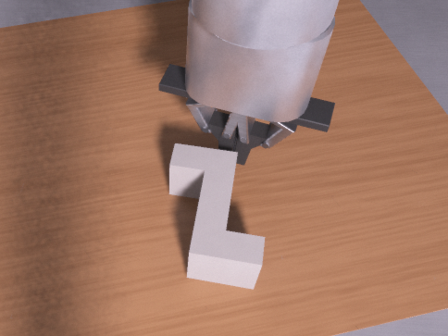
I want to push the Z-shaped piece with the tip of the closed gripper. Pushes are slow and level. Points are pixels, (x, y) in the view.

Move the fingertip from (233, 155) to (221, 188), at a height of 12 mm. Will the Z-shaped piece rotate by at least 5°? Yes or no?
No
